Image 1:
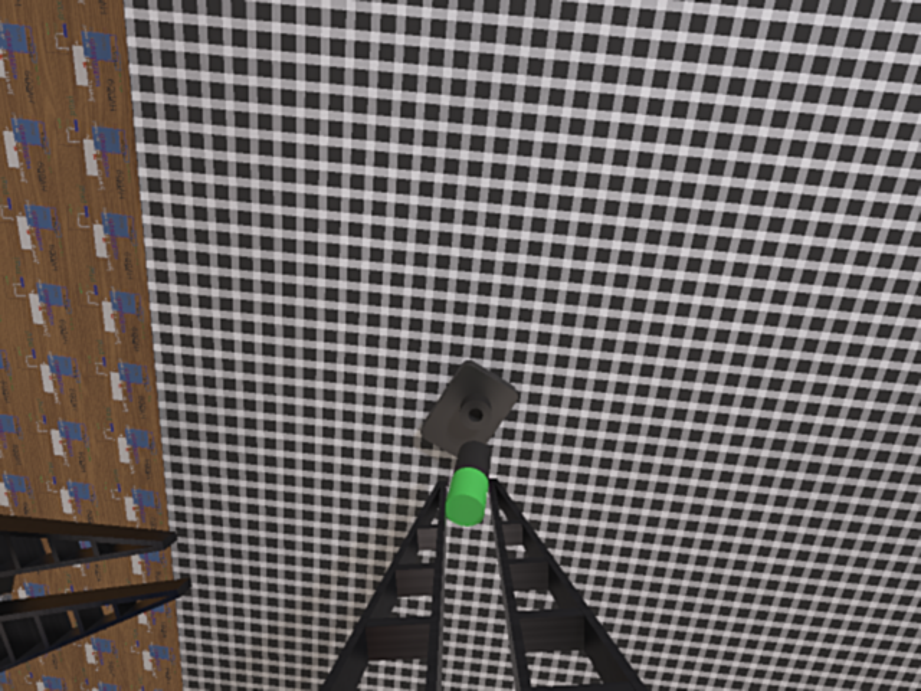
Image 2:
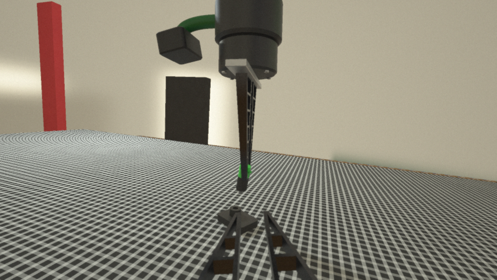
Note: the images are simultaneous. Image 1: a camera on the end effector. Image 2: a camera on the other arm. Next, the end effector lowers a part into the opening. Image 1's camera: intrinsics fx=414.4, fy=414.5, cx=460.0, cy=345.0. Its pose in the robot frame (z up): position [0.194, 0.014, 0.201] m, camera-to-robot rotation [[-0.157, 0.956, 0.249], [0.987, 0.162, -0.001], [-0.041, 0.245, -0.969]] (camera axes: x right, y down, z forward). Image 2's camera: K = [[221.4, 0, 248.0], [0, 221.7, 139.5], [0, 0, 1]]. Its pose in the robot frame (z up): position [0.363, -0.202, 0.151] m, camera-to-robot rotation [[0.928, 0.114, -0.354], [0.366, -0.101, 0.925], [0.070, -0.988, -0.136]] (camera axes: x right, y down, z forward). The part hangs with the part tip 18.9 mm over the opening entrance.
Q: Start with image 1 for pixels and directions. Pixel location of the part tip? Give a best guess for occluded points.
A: [476, 446]
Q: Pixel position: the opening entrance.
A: [475, 415]
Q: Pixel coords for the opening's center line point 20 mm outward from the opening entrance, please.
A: [475, 436]
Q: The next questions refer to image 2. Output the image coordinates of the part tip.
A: [240, 193]
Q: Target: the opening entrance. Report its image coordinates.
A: [235, 208]
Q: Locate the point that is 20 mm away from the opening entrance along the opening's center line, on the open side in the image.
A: [236, 191]
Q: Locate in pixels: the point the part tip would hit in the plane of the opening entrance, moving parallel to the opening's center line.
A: [239, 208]
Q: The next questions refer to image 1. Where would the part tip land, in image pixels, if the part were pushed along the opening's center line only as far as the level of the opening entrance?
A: [476, 425]
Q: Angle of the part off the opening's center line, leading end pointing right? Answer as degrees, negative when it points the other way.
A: 6
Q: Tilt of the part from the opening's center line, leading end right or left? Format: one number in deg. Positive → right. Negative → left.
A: 6
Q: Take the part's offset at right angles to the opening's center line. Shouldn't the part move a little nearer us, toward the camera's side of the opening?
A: Yes
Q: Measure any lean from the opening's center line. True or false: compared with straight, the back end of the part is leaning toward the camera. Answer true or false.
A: false
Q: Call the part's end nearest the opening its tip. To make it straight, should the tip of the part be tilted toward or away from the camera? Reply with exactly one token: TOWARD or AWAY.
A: AWAY
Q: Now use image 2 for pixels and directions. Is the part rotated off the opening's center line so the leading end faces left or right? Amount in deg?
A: left, 6°
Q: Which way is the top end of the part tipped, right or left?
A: It's tipped right.
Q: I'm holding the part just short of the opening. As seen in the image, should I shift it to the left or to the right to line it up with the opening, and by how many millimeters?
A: To the left, 4.6 mm
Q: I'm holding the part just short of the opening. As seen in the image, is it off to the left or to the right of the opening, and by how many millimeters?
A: To the right, 4.6 mm
